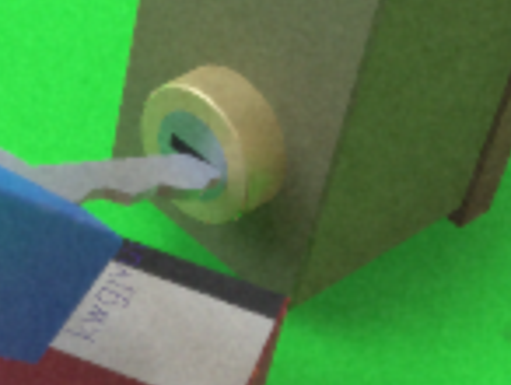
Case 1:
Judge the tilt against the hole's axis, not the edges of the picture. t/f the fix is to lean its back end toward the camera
false

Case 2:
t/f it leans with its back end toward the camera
true

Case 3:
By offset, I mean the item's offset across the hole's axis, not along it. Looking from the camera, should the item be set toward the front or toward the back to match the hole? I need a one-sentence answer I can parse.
It should be set toward the back.

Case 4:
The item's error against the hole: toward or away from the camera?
Toward

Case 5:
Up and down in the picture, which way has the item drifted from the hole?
Down

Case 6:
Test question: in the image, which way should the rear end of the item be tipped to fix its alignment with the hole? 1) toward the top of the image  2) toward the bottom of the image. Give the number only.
2

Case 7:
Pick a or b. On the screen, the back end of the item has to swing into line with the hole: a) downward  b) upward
a
